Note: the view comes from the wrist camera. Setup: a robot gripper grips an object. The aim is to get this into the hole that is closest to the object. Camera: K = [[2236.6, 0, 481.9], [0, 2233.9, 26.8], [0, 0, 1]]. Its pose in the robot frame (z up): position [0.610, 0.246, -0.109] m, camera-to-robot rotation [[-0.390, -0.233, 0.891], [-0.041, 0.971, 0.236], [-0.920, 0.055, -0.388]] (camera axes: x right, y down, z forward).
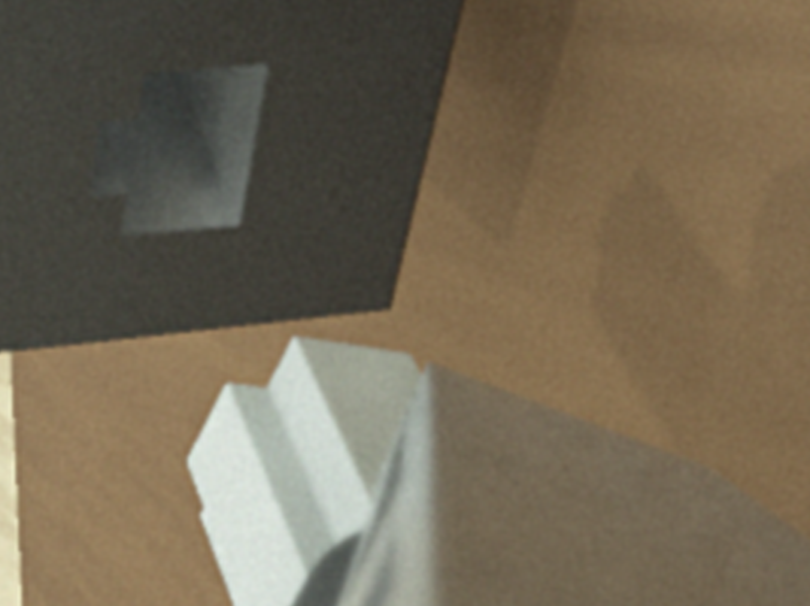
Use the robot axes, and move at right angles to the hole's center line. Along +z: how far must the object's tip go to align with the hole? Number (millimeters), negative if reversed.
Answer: 0.1
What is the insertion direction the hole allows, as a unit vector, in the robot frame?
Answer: [0.91, -0.40, 0.00]
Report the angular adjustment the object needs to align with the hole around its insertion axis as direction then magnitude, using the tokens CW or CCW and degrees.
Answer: CCW 17.7
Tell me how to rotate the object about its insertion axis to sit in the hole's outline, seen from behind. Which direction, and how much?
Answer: Counterclockwise, 17.7 degrees
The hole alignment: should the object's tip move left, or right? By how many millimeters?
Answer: Left, 0.1 mm
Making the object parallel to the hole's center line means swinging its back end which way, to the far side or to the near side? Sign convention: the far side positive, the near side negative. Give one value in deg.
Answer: 5.1
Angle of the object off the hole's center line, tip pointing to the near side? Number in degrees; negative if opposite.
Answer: -5.1
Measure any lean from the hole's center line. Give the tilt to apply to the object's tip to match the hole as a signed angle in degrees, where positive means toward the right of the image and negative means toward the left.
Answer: +2.0°
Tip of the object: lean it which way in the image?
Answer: Right
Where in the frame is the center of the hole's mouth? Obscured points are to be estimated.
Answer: [193, 151]
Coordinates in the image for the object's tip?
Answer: [303, 431]
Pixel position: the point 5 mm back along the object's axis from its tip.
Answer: [334, 500]
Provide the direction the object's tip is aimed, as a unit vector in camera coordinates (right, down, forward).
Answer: [-0.36, -0.53, 0.77]
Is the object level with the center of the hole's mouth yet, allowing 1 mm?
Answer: No
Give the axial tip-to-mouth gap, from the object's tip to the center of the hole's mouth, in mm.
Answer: 22.1 mm
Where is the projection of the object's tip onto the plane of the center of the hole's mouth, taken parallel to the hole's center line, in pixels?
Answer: [194, 148]
